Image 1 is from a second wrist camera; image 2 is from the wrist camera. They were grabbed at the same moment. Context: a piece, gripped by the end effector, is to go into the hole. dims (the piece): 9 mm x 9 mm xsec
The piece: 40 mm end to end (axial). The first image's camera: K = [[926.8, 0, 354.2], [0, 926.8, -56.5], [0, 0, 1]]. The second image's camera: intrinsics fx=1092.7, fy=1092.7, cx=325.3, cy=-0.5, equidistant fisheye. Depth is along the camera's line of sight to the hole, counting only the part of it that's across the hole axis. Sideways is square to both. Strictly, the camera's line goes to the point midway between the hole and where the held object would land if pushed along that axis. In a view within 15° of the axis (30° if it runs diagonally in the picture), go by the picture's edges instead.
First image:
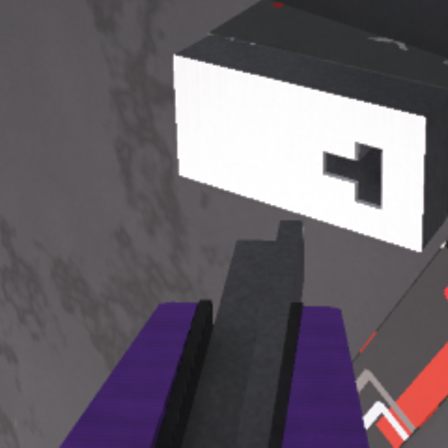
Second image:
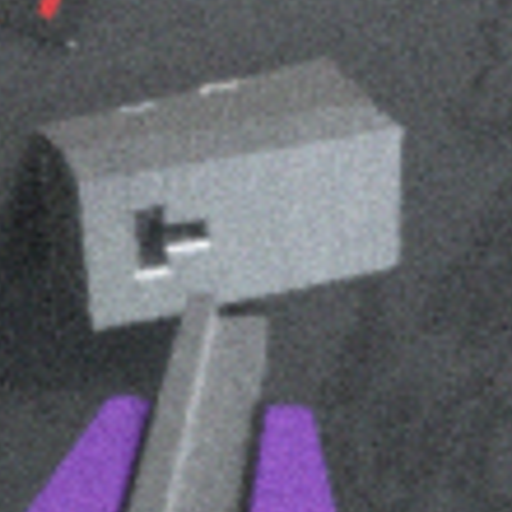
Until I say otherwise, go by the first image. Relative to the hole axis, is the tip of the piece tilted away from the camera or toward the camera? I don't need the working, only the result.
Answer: away
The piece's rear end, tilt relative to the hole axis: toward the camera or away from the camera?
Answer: toward
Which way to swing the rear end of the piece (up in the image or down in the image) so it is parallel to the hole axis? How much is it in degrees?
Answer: up, 20°
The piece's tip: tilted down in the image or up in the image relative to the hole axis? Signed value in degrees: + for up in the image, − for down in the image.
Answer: 20
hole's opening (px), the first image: [352, 171]
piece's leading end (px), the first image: [270, 247]
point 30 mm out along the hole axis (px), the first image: [240, 277]
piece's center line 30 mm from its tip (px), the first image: [235, 421]
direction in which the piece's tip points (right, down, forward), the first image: [0.04, -0.29, 0.96]
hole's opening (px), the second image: [172, 237]
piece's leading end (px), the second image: [229, 324]
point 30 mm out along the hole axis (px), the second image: [250, 357]
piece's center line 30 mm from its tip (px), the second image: [194, 494]
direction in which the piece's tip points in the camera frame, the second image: [0.04, -0.29, 0.96]
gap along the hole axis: 22.8 mm
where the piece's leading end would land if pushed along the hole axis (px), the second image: [173, 237]
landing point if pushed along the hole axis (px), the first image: [351, 170]
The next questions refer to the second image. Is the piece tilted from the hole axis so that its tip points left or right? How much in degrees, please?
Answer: right, 24°
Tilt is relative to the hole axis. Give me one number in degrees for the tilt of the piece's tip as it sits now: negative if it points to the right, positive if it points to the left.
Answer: -24°
